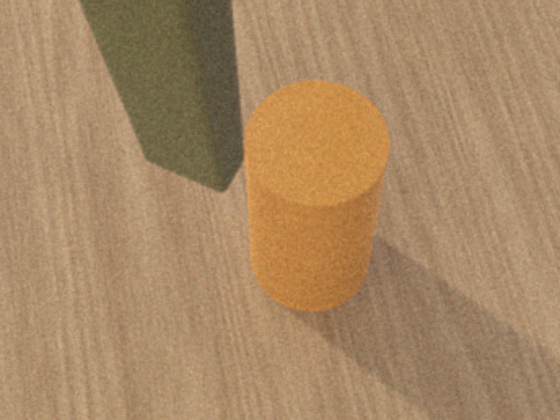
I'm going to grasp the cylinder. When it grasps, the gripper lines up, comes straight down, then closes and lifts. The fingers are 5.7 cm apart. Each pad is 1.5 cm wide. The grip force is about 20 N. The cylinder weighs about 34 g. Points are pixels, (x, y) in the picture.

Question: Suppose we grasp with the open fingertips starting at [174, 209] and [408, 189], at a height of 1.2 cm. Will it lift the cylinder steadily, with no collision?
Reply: Yes.
